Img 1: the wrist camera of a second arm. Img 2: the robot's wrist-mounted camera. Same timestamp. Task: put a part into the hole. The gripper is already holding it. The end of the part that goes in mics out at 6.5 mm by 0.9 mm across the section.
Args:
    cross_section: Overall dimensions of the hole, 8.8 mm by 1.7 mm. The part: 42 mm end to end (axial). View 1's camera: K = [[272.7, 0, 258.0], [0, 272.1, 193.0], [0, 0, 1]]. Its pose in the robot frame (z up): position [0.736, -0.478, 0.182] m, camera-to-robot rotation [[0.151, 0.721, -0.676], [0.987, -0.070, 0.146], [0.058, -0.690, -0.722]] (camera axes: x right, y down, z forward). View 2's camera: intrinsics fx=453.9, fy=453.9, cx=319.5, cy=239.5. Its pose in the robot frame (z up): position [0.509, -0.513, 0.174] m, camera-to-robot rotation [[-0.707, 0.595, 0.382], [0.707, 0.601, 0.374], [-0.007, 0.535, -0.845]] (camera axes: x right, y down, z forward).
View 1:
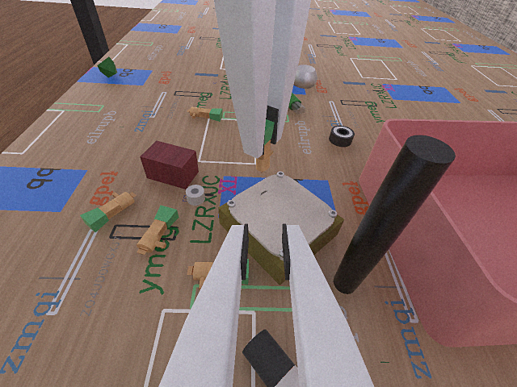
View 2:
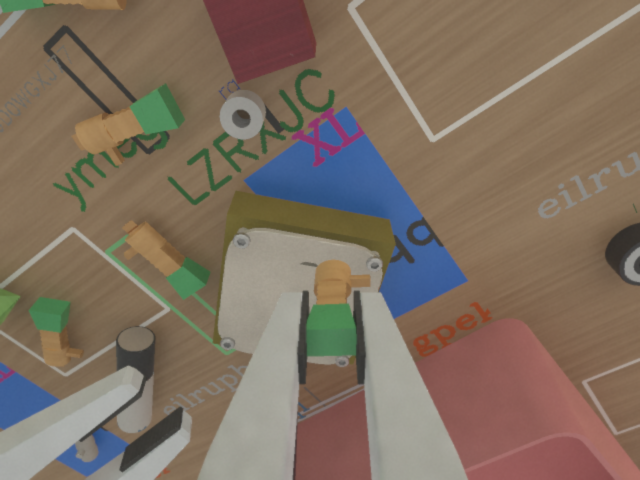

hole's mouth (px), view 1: (263, 192)
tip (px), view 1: (262, 171)
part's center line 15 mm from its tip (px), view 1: (262, 156)
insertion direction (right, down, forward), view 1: [-0.06, 0.69, 0.72]
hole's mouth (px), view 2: (309, 264)
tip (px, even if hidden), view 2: (333, 264)
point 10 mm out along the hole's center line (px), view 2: (309, 279)
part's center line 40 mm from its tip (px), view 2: (331, 337)
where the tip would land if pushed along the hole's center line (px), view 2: (332, 246)
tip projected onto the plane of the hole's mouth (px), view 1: (261, 181)
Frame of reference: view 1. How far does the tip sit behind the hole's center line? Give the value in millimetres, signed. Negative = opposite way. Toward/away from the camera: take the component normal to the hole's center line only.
12.1
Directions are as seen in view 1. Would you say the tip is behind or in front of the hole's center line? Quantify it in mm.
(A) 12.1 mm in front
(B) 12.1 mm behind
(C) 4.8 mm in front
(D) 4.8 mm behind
B
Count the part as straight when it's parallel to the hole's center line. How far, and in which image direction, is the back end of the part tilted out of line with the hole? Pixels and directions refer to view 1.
4° to the left
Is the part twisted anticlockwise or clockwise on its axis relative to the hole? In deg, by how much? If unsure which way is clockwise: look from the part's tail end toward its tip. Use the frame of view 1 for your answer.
anticlockwise, 16 degrees
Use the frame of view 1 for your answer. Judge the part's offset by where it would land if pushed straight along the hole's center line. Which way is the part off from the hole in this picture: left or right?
left
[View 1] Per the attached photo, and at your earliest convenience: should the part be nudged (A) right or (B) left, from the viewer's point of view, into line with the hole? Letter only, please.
A
